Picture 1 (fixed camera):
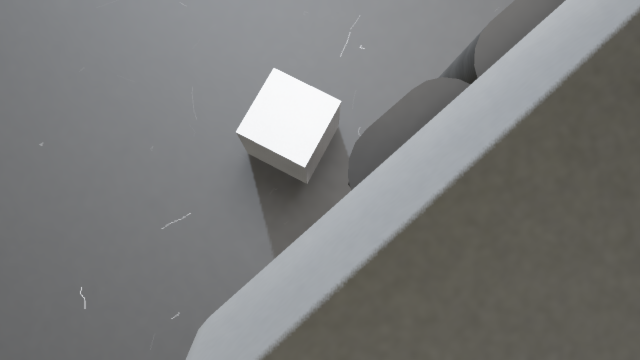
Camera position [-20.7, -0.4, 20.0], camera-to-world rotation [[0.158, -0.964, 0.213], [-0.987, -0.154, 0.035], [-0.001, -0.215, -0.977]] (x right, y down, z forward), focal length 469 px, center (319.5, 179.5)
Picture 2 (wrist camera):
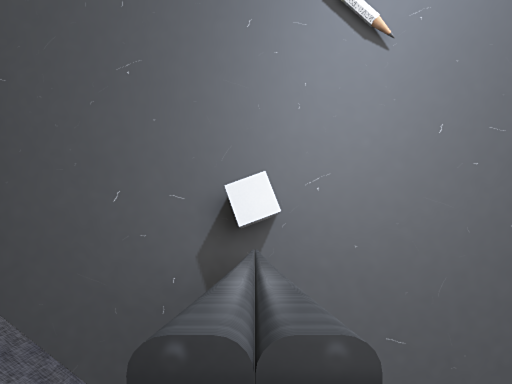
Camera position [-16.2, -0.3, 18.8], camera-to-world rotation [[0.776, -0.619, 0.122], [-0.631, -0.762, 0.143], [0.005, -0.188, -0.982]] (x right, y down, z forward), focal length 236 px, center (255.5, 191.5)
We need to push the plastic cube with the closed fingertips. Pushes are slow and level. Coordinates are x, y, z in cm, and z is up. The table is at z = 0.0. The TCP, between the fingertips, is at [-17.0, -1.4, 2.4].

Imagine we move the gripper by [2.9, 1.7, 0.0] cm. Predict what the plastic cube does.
It slides, and turns counterclockwise by about 25° (seen from above).
